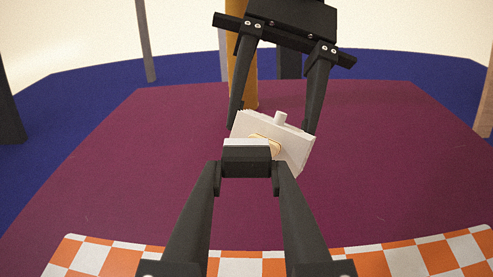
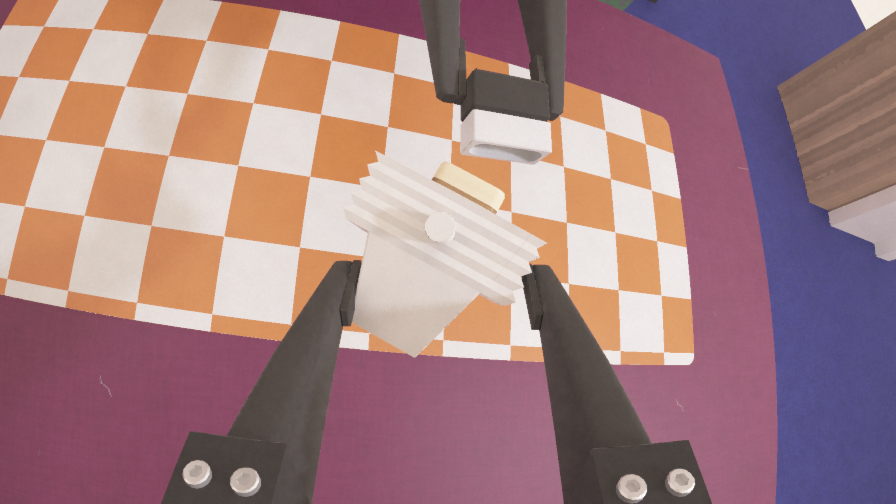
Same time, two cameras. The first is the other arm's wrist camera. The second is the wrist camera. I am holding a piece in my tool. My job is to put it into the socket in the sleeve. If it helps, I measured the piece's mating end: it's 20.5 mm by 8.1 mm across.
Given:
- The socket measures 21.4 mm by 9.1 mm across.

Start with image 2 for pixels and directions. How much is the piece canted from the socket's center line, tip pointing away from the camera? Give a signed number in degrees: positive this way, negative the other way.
-3
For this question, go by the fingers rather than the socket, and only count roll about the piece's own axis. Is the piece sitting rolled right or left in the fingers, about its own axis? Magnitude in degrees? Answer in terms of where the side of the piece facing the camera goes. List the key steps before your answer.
Across its tip, its midline runs from x=443, y=163 to x=504, y=195
Square in the fingers, that would run from x=443, y=162 to x=504, y=195
So it's rolled about 2° left
Final answer: 2 degrees left
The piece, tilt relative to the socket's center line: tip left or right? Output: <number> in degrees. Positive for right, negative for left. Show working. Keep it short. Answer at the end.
Tip at x=473, y=178
50 mm back along its center line: x=387, y=334
If it were straight, that would be at x=472, y=358
The difference has a component of 86.3 px left
At about 3.65 px/mm, that's 86.3 / 3.65 = 23.6 mm
Its rear end leans asin(23.6 / 50) = 28° that way, so its tip points right
Final answer: +28
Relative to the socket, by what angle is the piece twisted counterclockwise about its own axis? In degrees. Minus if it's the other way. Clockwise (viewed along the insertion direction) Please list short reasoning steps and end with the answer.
Across its tip, its midline runs from x=443, y=163 to x=504, y=195
Matched to the socket, that would run from x=444, y=161 to x=502, y=196
So it's rolled about 16° counterclockwise
Final answer: +16
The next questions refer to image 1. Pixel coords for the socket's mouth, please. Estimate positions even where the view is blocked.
x=246, y=147
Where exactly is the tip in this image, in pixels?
x=261, y=146
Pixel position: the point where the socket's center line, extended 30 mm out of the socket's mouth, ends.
x=246, y=127
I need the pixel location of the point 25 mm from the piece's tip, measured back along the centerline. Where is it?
x=275, y=139
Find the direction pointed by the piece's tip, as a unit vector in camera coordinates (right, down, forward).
[-0.42, 0.16, -0.89]
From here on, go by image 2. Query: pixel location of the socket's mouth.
x=506, y=153
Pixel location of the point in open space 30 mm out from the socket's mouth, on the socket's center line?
x=507, y=255
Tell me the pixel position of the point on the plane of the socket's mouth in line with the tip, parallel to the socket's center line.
x=473, y=152
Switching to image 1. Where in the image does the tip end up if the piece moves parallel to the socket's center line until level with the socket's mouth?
x=262, y=152
